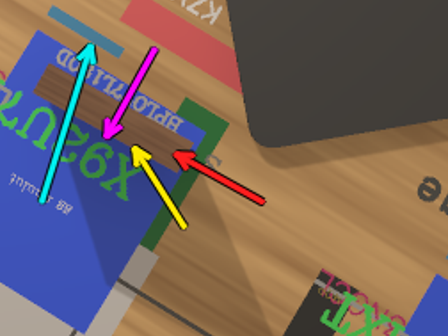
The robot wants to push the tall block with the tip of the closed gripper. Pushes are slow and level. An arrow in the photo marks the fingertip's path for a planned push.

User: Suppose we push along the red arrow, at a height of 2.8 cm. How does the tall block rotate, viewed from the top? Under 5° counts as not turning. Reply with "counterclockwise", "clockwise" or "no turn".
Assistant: no turn
